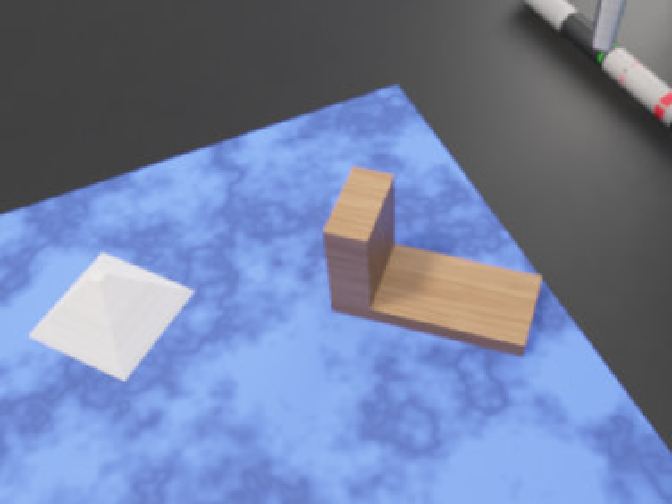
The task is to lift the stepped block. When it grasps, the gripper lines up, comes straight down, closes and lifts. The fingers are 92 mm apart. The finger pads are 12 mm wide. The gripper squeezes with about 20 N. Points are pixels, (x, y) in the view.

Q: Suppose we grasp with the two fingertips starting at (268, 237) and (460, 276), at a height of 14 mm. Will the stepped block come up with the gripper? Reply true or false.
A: true
